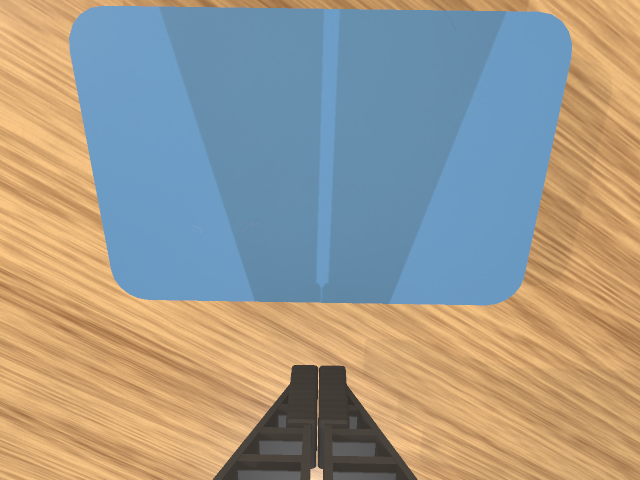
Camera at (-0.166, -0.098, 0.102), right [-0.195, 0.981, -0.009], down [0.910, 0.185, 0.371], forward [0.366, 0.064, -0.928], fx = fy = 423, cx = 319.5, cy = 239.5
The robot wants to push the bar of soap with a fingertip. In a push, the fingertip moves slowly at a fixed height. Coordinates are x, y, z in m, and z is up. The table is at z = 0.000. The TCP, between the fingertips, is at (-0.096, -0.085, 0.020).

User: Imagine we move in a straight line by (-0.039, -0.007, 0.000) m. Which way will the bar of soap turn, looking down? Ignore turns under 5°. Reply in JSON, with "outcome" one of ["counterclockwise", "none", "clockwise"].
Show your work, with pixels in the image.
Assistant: The push goes from (318, 386) to (320, 231).
In the image, it goes mostly up.
The center of mass is at (319, 161). Projected to the push's height, it's at (318, 169).
The push's line passes through the center of mass.
Pushing up, through the center of mass, slides it with almost no turn.
Answer: {"outcome": "none"}
